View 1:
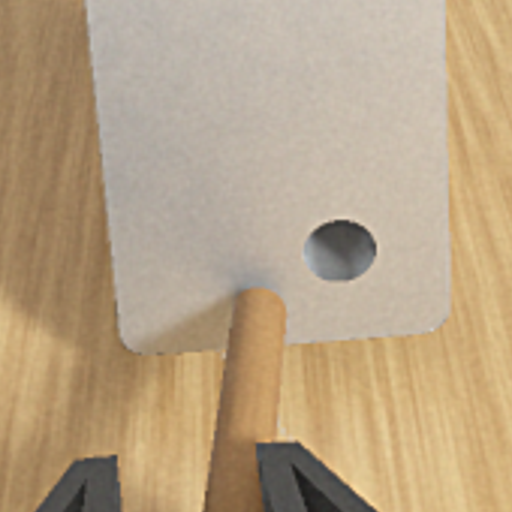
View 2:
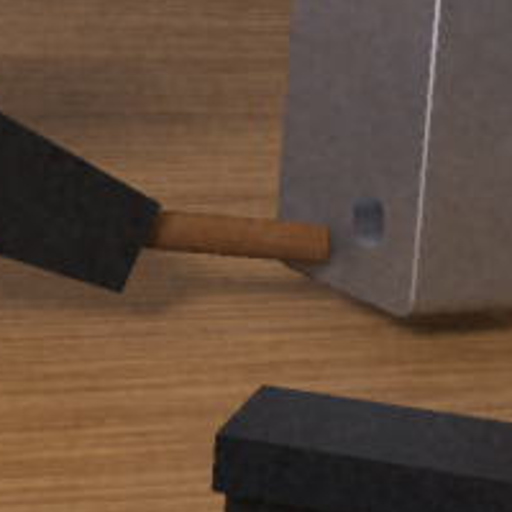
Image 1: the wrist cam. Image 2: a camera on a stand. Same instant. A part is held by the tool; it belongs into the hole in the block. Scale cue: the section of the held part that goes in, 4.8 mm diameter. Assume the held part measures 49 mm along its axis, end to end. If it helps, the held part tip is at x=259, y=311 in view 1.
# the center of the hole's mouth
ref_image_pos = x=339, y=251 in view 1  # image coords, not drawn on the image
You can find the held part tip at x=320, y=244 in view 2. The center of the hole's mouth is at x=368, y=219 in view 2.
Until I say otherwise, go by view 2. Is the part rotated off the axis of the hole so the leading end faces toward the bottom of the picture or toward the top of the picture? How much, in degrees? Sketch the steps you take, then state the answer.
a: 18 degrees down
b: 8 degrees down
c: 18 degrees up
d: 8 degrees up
Leading end at x=320, y=244
20 mm back along its center line: x=161, y=229
If it were straight, that would be at x=172, y=252
The difference has a component of 22.9 px toward the top of the picture
At about 8.59 px/mm, that's 22.9 / 8.59 = 2.7 mm
Its tail end leans asin(2.7 / 20) = 8° that way, so its leading end points toward the bottom of the picture
Final answer: b

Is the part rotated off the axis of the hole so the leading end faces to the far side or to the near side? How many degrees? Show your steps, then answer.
If it were straight, the part would be seen about 58° from end-on
It's seen about 67° from end-on
Its tail end leans 67 - 58 = 9° to the far side, so its leading end points to the near side
Final answer: 9 degrees to the near side

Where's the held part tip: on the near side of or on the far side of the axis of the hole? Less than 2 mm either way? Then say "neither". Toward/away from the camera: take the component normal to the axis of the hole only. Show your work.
View 2: leading end at x=320, y=244, hole at x=368, y=219
View 1: leading end at x=259, y=311, hole at x=339, y=251
Let g be the gap along the axis, d the offset away from view 2's camera, and s the offset downward in view 2
s ≈ 2.6 mm
In view 2 it looks 5.8 mm out along the axis: 0.83 g + 0.56 d = 5.8
In view 1 it looks -8.2 mm across the axis (right is positive): -1.0 d + 0.05 s = -8.2
Solving: g = 1.4 mm, d = 8.3 mm
Final answer: Far side
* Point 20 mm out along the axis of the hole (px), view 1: x=385, y=412
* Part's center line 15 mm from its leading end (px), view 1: x=246, y=420
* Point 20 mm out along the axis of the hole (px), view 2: x=217, y=226
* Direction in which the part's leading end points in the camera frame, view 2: [0.97, 0.10, 0.24]
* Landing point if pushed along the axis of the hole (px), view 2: x=330, y=243
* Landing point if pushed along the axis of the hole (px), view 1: x=257, y=301
